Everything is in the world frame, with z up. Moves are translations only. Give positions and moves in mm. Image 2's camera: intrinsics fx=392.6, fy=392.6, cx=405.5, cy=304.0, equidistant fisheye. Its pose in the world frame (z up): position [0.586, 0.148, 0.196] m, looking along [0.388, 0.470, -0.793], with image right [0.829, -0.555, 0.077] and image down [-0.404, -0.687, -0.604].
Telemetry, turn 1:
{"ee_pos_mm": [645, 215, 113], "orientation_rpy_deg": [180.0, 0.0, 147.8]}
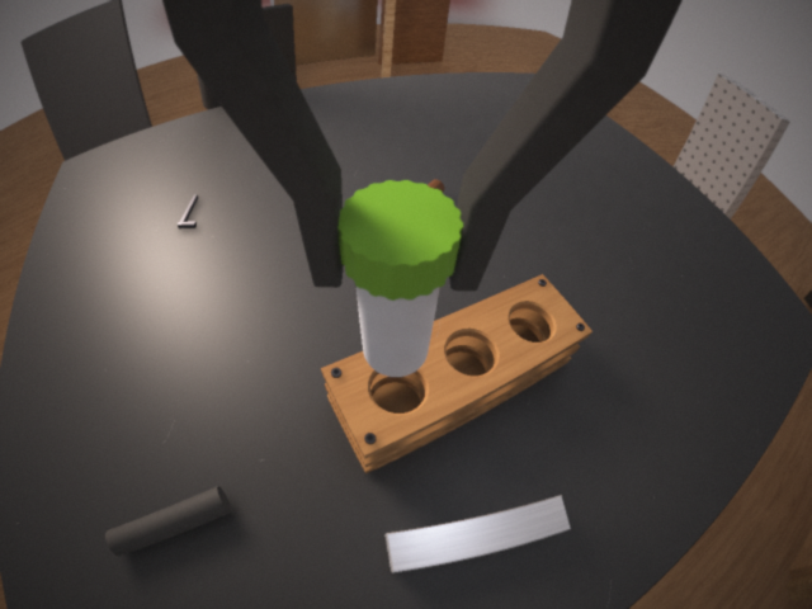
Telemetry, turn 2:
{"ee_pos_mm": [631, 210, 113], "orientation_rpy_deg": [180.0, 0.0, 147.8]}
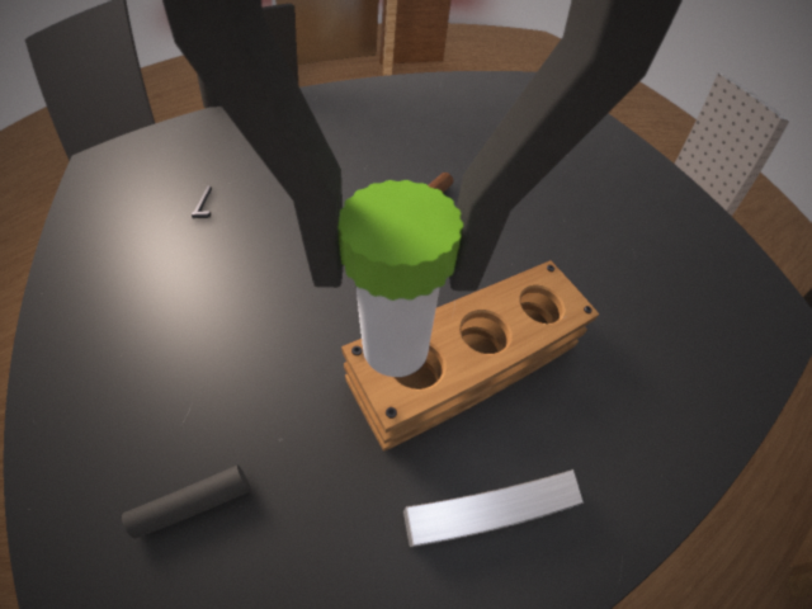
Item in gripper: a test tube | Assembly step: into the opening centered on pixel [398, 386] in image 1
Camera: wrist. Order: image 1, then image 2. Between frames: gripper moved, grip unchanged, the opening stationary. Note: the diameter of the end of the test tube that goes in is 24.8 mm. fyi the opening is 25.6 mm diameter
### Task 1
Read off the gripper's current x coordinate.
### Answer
631 mm

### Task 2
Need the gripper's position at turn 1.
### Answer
[645, 215, 113]
